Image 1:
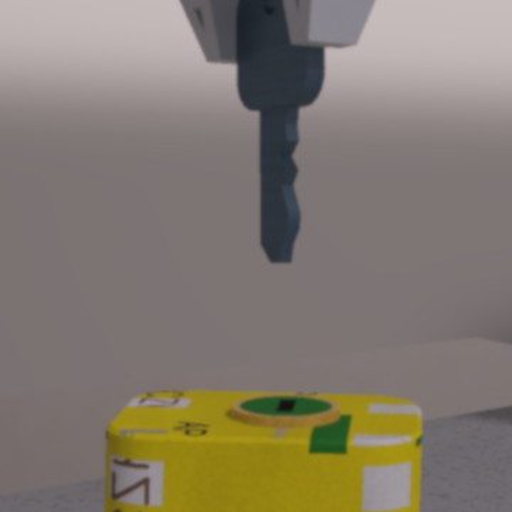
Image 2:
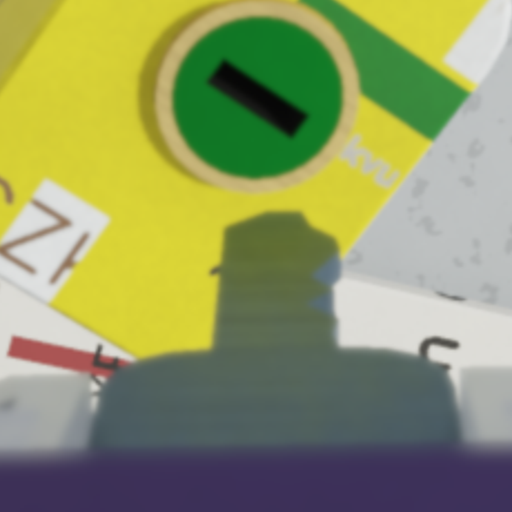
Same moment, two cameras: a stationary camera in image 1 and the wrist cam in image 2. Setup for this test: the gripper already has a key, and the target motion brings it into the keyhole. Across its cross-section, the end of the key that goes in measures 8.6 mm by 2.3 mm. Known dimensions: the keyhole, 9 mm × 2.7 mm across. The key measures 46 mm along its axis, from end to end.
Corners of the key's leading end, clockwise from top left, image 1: [270, 263], [282, 262], [291, 262], [279, 263]
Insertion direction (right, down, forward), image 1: [-0.03, 1.00, 0.01]
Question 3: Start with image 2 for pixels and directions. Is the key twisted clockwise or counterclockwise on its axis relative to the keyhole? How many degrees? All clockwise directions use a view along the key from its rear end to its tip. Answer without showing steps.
37° counterclockwise
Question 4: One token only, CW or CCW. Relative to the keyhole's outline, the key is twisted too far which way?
CCW
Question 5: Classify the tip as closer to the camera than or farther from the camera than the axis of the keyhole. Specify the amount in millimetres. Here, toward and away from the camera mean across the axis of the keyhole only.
1.9 mm farther
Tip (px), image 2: [284, 224]
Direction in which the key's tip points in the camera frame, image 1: [0.02, 1.00, -0.08]
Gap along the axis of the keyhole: 22.9 mm
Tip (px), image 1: [281, 263]
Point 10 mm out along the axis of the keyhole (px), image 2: [267, 140]
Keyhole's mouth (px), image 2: [258, 98]
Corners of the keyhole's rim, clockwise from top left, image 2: [223, 57], [310, 115], [291, 139], [205, 82]
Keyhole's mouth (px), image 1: [286, 405]
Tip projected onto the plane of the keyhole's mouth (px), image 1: [276, 407]
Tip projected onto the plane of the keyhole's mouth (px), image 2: [260, 120]
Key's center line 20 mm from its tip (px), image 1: [280, 137]
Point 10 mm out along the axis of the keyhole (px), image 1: [288, 343]
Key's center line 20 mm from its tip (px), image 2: [280, 340]
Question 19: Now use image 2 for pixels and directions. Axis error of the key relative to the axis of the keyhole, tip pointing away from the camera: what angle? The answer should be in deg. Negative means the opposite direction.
2
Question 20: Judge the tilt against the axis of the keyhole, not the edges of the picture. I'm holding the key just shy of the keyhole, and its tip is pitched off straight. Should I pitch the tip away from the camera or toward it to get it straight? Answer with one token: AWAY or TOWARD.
TOWARD
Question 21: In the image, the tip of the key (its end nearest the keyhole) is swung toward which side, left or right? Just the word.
right
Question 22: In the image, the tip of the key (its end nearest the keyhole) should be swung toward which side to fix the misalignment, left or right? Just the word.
left
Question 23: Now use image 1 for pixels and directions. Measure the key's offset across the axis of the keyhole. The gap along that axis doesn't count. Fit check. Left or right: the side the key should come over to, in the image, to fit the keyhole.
Right
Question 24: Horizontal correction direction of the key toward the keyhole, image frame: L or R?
R
